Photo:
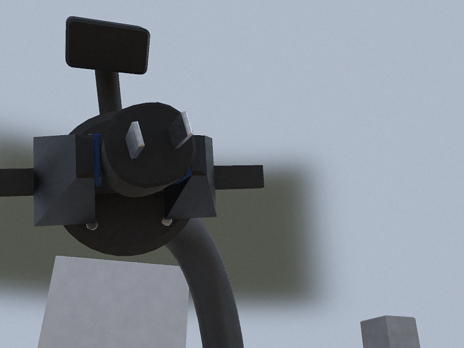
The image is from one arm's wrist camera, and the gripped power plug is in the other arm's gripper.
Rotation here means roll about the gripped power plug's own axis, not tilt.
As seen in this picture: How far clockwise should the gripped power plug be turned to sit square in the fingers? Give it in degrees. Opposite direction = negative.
13

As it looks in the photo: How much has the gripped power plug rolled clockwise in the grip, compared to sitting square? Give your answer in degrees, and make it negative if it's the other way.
-13

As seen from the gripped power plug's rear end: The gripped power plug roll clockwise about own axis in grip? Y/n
Yes
